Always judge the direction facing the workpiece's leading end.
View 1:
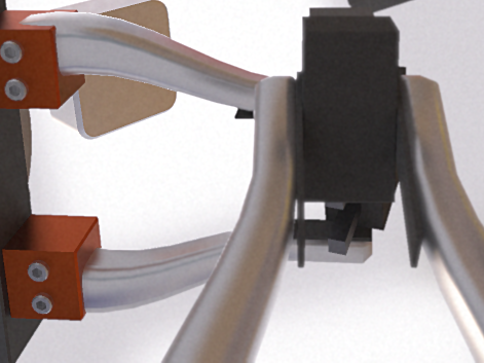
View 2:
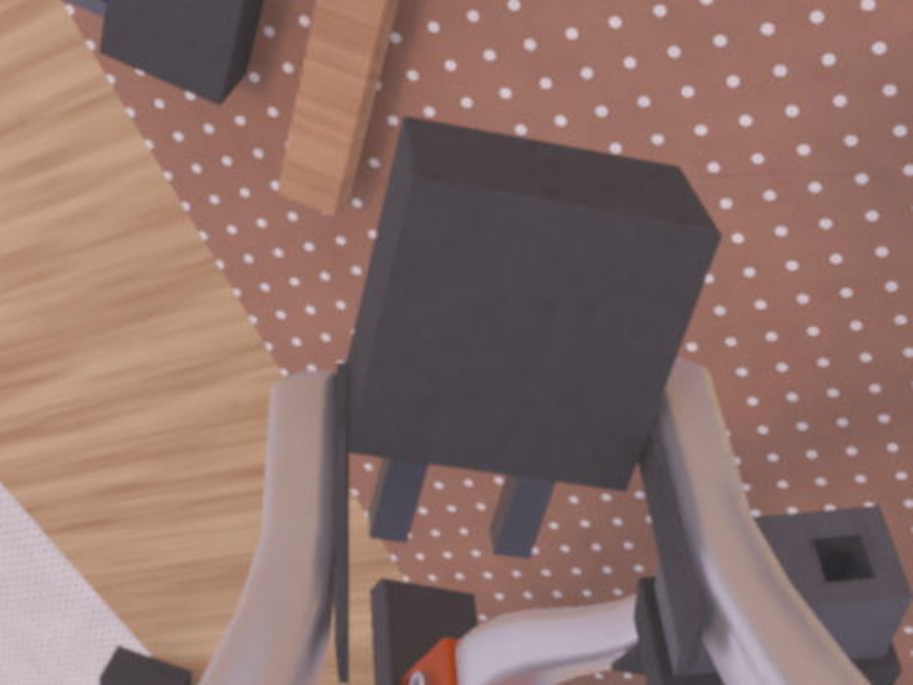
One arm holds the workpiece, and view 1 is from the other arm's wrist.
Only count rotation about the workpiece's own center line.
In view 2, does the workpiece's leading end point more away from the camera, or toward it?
away
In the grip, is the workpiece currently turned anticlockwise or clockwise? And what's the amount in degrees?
clockwise, 2°
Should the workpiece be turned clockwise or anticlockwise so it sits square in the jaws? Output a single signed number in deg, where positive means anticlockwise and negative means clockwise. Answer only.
2
